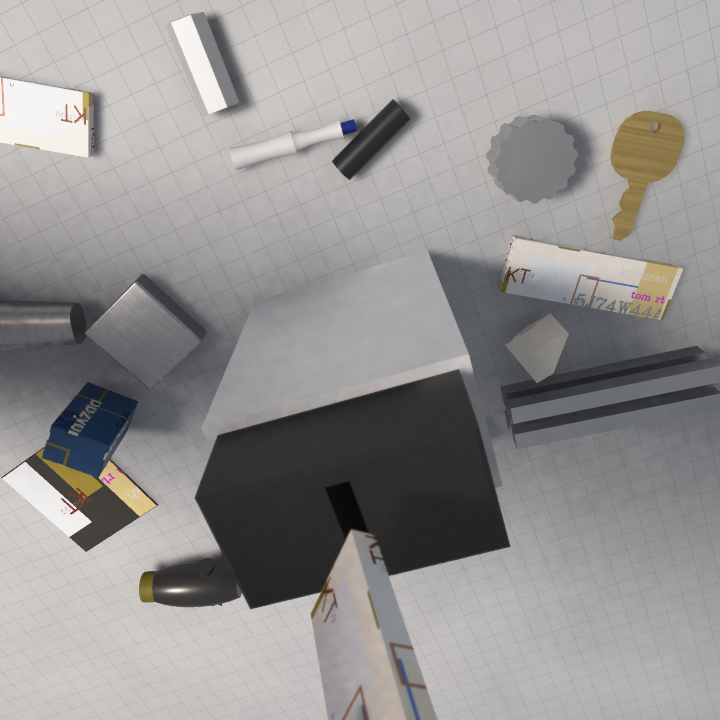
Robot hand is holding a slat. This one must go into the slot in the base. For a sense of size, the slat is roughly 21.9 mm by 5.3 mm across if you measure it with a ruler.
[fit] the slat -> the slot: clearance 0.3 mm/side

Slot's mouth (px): (351, 522)
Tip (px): (342, 574)
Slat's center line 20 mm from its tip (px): (360, 650)
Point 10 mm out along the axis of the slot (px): (351, 552)
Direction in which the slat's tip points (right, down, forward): [-0.19, -0.38, 0.91]
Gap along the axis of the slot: 18.0 mm
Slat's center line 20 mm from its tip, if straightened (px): (340, 655)
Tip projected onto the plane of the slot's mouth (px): (343, 518)
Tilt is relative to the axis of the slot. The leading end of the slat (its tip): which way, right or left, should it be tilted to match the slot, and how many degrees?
Right, 10°
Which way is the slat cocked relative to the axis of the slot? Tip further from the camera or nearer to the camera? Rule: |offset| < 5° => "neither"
neither
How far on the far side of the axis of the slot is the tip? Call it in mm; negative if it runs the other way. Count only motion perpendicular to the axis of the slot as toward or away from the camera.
-1.2
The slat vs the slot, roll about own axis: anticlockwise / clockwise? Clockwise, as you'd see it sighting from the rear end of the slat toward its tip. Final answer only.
Clockwise
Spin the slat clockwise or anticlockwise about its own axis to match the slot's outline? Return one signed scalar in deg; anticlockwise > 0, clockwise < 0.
41
